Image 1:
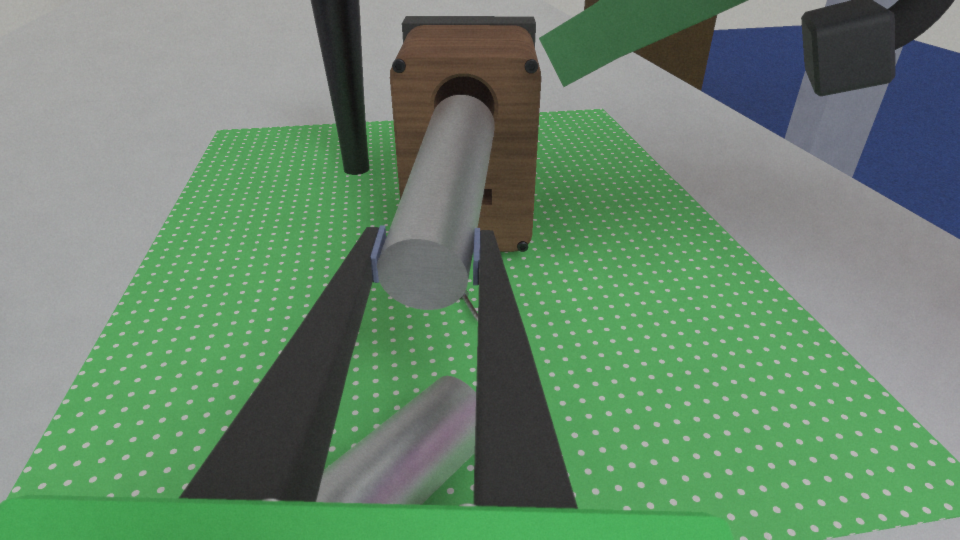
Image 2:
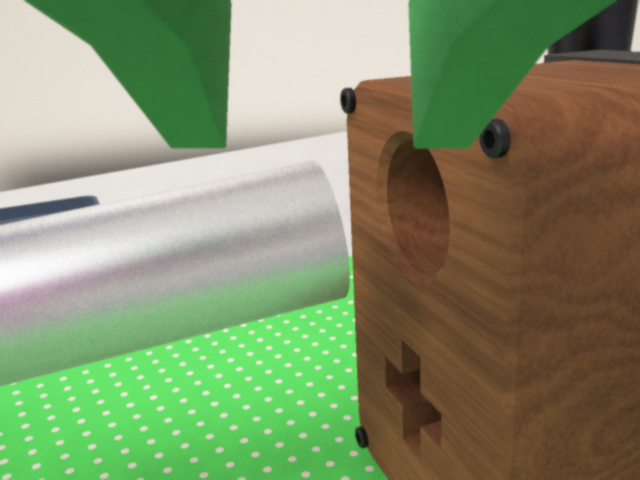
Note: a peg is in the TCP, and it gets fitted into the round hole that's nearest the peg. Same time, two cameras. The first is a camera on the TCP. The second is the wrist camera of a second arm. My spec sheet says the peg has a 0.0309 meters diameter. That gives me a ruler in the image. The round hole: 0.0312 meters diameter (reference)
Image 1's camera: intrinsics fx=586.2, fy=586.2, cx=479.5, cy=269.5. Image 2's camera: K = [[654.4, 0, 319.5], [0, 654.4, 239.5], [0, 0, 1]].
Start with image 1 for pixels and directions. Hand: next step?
Swing the peg's tail end 4 degrees right and 6 degrees to the near side, pivoting on its leading end. Shift the peg 1.5 mm to the near side. Then push it straight in.
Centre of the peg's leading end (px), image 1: (462, 125)
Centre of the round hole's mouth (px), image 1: (464, 108)
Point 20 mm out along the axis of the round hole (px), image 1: (462, 122)
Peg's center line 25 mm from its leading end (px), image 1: (456, 150)
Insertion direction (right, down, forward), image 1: [0.01, -0.56, 0.83]
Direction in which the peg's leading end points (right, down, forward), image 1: [0.10, -0.63, 0.77]
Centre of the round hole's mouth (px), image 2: (409, 208)
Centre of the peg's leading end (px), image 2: (326, 229)
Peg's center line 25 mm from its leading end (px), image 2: (213, 255)
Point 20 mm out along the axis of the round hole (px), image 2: (327, 222)
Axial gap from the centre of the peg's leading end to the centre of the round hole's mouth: 20.3 mm
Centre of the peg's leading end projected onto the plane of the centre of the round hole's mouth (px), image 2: (409, 215)
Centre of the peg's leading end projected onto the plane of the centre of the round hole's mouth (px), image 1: (464, 111)
